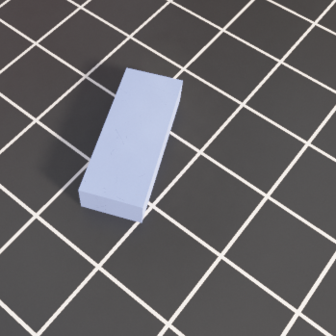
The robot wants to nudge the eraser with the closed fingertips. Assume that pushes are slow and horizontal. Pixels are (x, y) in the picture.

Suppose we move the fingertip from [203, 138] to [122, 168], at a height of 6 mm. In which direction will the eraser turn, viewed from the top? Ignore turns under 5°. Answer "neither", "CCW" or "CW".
CW

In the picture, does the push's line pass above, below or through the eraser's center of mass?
Below it

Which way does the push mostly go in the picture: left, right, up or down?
left
